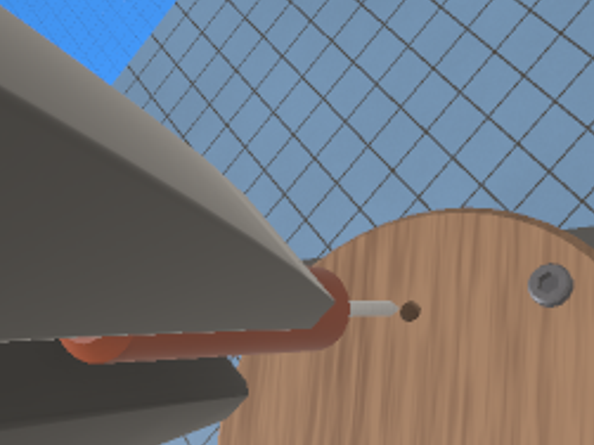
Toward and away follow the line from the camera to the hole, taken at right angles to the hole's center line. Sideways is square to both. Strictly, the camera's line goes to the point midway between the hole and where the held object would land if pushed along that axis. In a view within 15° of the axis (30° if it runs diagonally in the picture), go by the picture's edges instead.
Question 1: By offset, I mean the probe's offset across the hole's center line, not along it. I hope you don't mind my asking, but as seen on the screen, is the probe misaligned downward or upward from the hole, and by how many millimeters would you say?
Downward, 0.9 mm

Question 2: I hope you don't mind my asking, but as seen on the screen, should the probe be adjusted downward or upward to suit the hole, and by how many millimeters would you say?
Upward, 0.9 mm

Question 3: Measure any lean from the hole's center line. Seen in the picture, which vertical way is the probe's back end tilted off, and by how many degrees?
Down, 16°

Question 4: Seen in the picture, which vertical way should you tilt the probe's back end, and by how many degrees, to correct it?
Up, 16°

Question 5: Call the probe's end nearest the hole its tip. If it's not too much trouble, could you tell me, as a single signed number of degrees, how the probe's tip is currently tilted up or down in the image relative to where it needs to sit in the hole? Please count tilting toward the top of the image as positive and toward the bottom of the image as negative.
+16°
